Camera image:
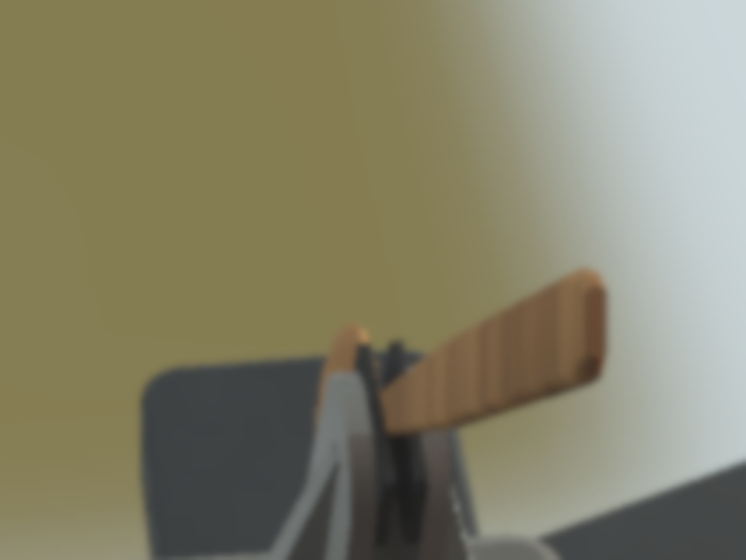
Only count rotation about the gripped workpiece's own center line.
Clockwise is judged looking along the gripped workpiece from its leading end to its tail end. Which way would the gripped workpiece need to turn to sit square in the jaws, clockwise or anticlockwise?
Anticlockwise
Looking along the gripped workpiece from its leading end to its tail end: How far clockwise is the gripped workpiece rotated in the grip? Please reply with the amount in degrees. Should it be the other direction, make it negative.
+6.1
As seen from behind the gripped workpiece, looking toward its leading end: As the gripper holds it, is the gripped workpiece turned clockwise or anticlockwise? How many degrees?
6.1 degrees anticlockwise
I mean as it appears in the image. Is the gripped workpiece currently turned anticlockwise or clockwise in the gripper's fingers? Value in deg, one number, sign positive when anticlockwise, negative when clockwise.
-6.1
